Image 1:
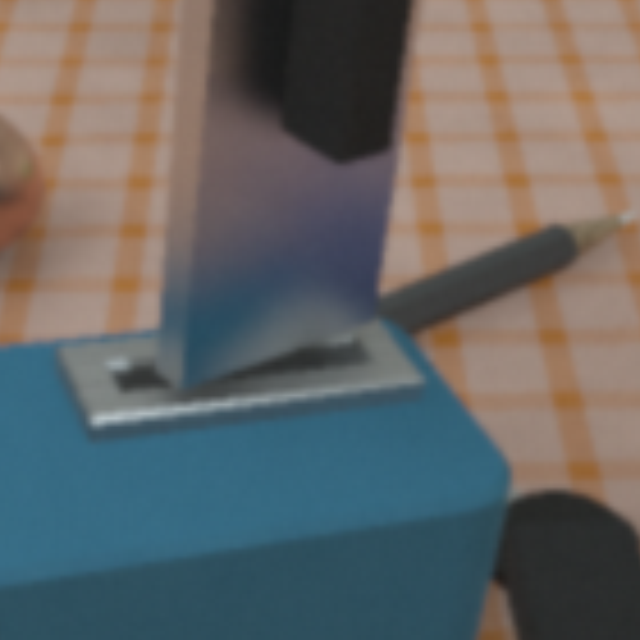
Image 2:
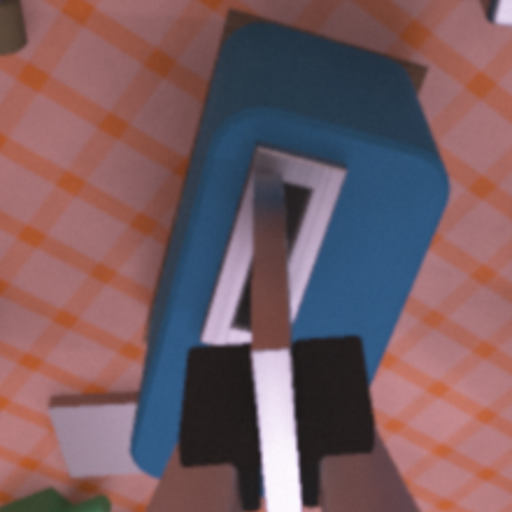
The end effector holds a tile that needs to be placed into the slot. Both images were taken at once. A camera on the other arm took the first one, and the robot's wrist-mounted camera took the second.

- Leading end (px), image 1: (269, 346)
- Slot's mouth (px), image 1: (243, 362)
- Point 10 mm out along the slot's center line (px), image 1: (250, 289)
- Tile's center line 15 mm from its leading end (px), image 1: (281, 235)
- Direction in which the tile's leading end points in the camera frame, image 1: [-0.14, 0.83, 0.54]
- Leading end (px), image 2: (273, 251)
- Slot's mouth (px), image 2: (270, 261)
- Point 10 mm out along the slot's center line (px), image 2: (270, 292)
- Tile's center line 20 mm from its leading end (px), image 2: (275, 316)
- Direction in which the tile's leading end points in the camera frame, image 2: [-0.10, -0.53, 0.84]
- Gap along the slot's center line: 1.7 mm
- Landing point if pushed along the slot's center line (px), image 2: (273, 246)
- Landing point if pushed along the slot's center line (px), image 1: (267, 358)
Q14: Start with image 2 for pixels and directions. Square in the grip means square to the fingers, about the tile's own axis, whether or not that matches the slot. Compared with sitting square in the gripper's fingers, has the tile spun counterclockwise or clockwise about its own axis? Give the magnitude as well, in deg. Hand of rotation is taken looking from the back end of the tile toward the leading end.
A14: 0°
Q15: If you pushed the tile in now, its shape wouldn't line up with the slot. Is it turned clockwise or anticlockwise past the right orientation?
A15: It's turned anticlockwise past it.
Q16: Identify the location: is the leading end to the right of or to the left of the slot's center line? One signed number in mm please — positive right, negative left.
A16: 0.7
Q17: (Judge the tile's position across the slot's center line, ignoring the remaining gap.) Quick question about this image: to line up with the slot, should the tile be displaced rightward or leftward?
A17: It should be displaced leftward.
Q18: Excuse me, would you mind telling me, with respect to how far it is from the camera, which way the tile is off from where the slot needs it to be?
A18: Too near the camera
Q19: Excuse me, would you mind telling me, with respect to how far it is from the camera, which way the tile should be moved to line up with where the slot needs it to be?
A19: Farther from the camera
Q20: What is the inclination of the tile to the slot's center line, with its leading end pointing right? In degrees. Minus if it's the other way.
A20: 0
